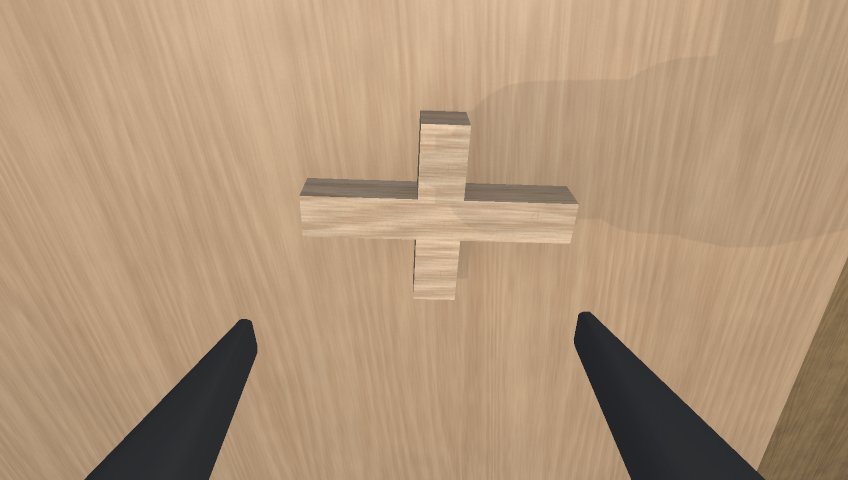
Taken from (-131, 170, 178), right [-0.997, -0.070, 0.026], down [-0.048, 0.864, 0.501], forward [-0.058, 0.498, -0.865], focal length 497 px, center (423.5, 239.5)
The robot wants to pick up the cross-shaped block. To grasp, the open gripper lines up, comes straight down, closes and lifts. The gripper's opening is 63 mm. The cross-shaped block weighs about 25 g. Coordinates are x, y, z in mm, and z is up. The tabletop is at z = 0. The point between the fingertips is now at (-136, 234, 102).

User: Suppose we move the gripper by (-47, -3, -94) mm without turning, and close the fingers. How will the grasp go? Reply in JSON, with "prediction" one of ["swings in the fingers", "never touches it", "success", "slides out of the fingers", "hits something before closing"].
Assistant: {"prediction": "hits something before closing"}

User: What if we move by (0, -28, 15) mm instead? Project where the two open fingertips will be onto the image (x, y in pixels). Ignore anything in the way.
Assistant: (207, 253) and (648, 245)

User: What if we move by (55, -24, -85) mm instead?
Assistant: (140, 89) and (342, 86)

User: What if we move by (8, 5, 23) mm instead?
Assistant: (166, 453) and (560, 442)

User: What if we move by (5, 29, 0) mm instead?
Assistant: (245, 432) and (526, 425)
